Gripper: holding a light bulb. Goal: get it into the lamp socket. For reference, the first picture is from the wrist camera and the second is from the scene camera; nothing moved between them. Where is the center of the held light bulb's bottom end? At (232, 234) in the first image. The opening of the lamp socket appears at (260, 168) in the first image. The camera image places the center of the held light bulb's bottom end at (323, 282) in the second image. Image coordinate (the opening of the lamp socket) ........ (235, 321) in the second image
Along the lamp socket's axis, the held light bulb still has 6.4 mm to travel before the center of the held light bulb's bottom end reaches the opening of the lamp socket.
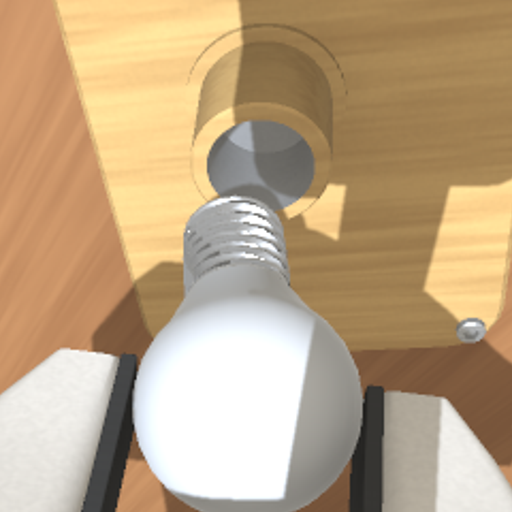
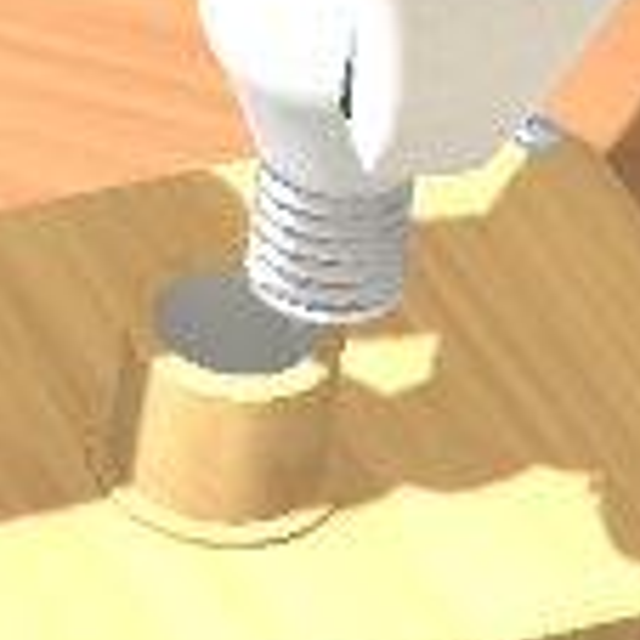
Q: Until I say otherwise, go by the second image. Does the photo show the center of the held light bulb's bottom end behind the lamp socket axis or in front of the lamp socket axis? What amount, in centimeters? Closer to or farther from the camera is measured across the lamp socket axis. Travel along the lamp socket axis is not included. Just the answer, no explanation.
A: In front, 0.1 cm

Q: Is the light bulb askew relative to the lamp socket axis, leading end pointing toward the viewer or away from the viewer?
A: Toward

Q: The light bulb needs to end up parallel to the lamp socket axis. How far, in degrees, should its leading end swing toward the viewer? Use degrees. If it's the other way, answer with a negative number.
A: -7
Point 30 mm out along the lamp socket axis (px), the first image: (248, 327)
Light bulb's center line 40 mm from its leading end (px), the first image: (252, 474)
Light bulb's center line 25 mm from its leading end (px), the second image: (350, 35)
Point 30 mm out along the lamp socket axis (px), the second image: (275, 50)
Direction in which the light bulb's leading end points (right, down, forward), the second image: [-0.03, 0.90, 0.44]
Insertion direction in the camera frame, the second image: [-0.04, 0.84, 0.54]
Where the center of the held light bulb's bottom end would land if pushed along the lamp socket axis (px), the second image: (314, 339)
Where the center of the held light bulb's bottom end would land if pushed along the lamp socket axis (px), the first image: (235, 204)

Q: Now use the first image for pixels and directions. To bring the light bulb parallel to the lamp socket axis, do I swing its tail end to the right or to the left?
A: Left

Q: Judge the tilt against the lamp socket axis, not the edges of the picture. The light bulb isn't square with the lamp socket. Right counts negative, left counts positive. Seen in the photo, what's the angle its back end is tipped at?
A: -7°
